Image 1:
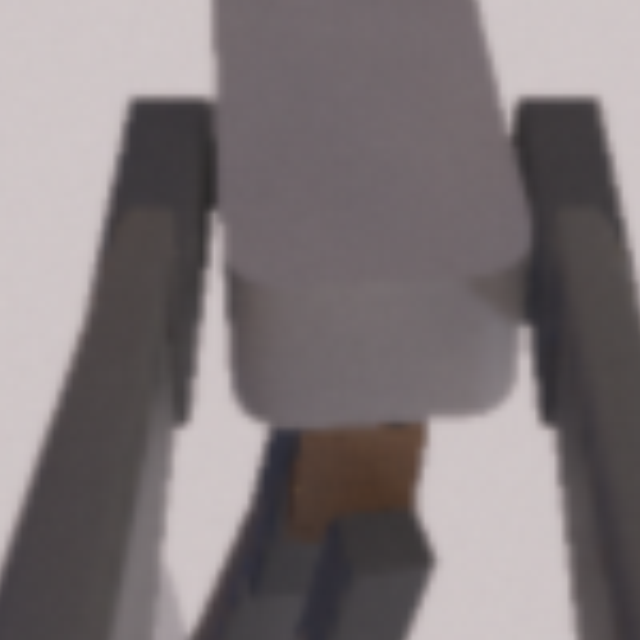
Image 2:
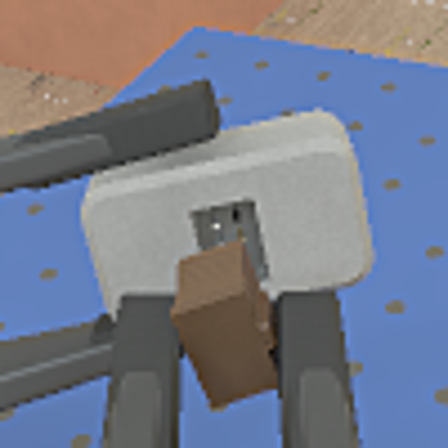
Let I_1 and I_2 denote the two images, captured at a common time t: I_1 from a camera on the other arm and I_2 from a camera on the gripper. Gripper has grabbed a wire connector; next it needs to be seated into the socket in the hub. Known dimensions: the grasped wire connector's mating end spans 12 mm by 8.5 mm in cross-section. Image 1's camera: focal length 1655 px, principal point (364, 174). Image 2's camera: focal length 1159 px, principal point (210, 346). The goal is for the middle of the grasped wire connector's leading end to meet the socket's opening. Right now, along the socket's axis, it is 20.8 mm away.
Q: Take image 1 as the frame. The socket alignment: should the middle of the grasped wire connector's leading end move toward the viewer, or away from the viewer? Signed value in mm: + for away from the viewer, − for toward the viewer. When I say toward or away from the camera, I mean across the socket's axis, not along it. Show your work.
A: Image 1: leading end at (366, 406), socket at (347, 254)
Image 2: leading end at (226, 288), socket at (230, 246)
Let g be the gap along the axis, d the offset away from image 1's camera, and s the offset to the right in image 1
s ≈ 2.0 mm
In image 1 it looks 14.8 mm out along the axis: 0.71 g - 0.71 d + 0.01 s = 14.8
In image 2 it looks -0.7 mm across the axis (right is positive): 0.96 d - 0.28 s = -0.7
Solving: g = 20.7 mm, d = -0.1 mm
Final answer: 0.1

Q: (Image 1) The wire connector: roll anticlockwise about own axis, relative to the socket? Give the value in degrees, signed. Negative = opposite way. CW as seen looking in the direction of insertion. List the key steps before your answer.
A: Across its leading end, its midline runs from (305, 400) to (428, 413)
Matched to the socket, that would run from (305, 407) to (428, 406)
So it's rolled about 8° anticlockwise
Final answer: 8

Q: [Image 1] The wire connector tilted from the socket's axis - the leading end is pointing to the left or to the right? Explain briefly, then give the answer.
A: Leading end at (366, 406)
10 mm back along its center line: (357, 472)
If it were straight, that would be at (365, 470)
The difference has a component of 8.4 px to the left
At about 9.93 px/mm, that's 8.4 / 9.93 = 0.8 mm
Its rear end leans asin(0.8 / 10) = 5° that way, so its leading end points to the right
Final answer: right

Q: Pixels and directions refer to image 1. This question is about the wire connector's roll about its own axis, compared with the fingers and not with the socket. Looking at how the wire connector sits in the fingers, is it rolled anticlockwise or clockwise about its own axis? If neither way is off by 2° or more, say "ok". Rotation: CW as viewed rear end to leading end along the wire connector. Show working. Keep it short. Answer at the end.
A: Across its leading end, its midline runs from (305, 400) to (428, 413)
Square in the fingers, that would run from (307, 417) to (425, 397)
So it's rolled about 20° anticlockwise
Final answer: anticlockwise
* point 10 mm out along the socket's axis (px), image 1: (346, 330)
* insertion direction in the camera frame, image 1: [0.01, -0.74, -0.67]
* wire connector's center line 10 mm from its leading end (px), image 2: (226, 325)
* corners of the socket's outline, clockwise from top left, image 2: (189, 211), (253, 198), (271, 279), (209, 292)
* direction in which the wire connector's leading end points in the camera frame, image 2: [0.01, -0.50, 0.87]
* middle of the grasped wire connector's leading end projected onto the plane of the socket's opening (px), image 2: (225, 234)
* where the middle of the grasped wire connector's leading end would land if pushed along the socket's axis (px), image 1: (369, 255)
